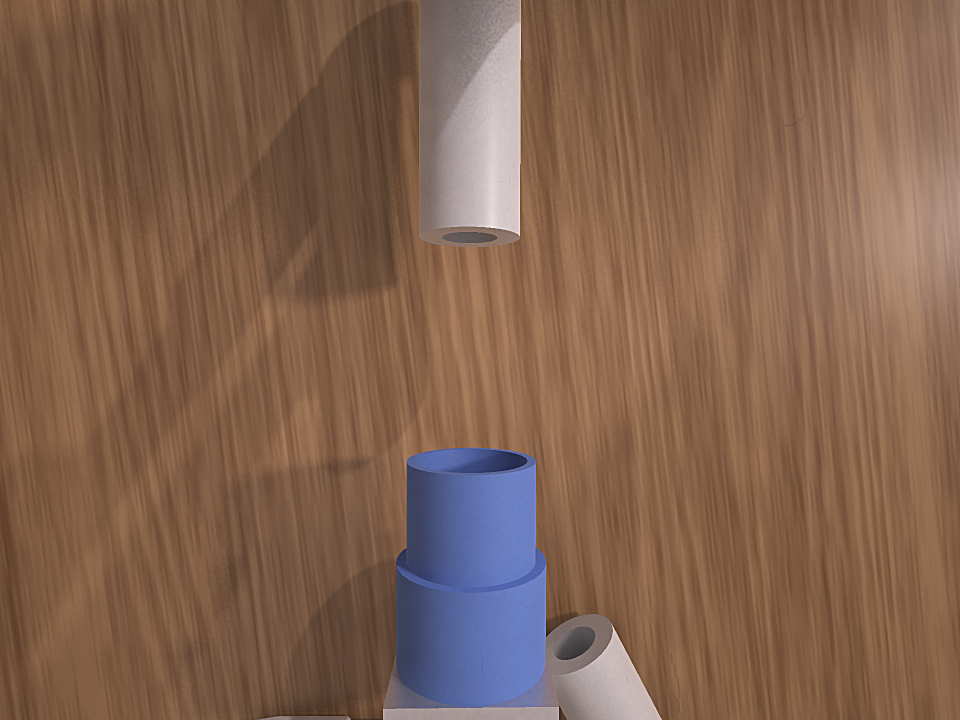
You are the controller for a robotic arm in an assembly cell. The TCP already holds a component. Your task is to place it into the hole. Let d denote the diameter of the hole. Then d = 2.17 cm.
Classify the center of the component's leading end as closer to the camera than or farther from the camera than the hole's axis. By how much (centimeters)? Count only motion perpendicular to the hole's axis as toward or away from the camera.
0.7 cm farther
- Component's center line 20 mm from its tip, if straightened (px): (469, 138)
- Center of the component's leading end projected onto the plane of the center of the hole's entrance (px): (469, 452)
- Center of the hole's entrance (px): (471, 459)
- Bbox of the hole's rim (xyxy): [415, 449, 527, 472]
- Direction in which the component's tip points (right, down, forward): [0.00, 1.00, 0.03]
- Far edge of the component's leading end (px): (469, 247)
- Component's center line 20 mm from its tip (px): (469, 138)
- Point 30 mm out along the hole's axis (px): (471, 304)
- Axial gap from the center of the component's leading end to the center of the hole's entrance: 4.4 cm
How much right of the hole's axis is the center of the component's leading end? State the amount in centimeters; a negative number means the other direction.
0.0
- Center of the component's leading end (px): (469, 237)
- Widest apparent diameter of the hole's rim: 112 px
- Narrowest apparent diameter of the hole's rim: 24 px
